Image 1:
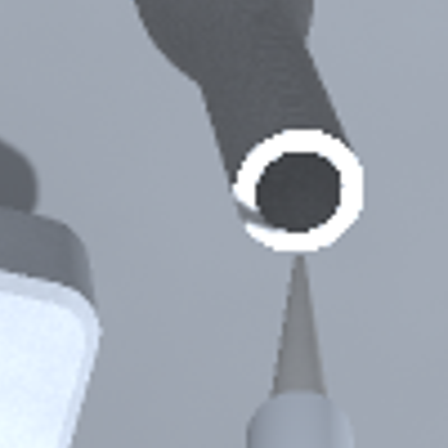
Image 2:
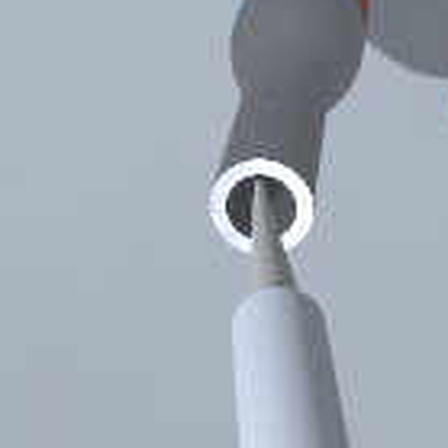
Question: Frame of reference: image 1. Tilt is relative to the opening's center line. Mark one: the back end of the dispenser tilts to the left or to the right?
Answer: left
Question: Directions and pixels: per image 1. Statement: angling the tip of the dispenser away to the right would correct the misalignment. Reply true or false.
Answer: false
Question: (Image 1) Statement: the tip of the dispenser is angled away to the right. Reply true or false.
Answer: true
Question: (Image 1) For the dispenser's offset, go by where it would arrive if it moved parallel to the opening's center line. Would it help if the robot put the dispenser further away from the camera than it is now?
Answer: No
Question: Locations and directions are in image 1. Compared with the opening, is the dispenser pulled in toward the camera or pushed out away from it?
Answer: Pushed out
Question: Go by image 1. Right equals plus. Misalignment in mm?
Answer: -2.3 mm
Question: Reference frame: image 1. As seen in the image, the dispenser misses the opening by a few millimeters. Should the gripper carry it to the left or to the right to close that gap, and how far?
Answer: To the right, 2.3 mm
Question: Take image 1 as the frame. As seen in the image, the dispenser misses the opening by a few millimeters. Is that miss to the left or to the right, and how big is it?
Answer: To the left, 2.3 mm
